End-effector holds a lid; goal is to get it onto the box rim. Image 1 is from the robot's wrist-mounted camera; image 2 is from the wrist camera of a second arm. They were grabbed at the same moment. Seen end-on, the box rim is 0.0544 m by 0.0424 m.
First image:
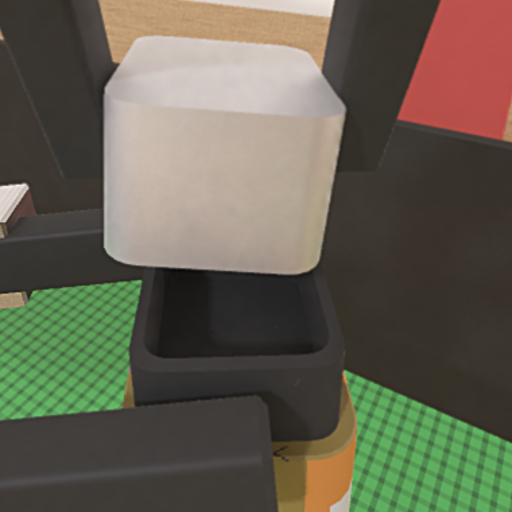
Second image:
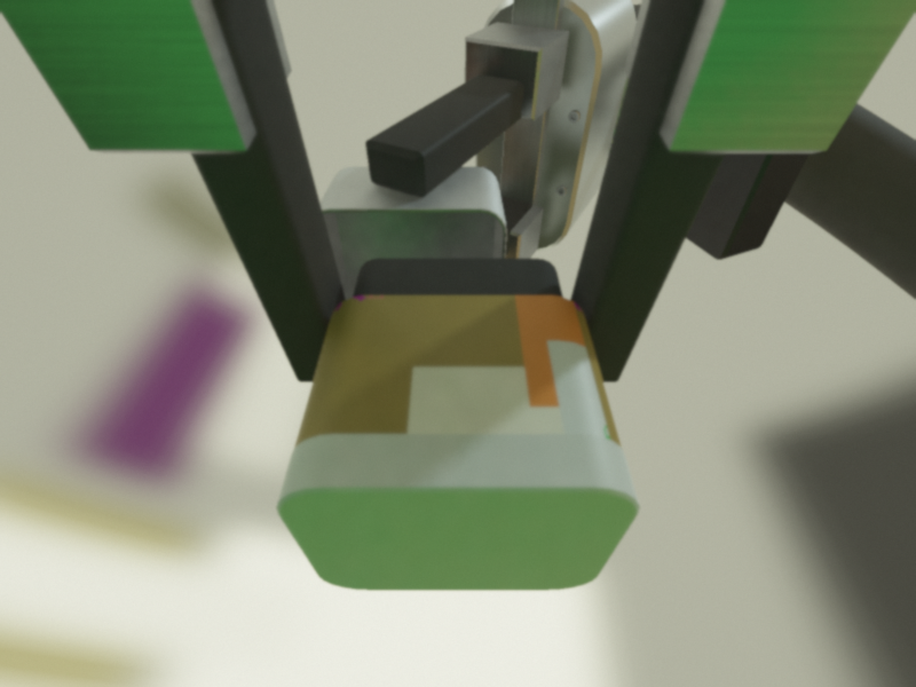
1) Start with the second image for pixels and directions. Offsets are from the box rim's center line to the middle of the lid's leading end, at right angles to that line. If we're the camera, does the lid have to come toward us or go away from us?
away from us

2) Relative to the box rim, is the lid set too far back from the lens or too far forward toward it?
Too far forward toward the lens, 3.3 mm.

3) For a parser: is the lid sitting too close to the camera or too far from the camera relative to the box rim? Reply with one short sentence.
It is too close to the camera.

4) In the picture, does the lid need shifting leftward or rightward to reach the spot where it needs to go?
It needs shifting rightward.

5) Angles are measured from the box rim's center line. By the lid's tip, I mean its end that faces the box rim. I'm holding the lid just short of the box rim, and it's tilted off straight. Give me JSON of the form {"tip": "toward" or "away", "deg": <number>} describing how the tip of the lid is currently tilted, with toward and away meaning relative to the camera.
{"tip": "toward", "deg": 6}

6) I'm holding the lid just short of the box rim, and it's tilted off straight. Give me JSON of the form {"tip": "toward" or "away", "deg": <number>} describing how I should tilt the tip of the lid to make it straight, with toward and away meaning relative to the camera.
{"tip": "away", "deg": 6}

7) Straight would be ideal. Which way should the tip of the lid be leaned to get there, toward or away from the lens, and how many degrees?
Away from the lens, 6°
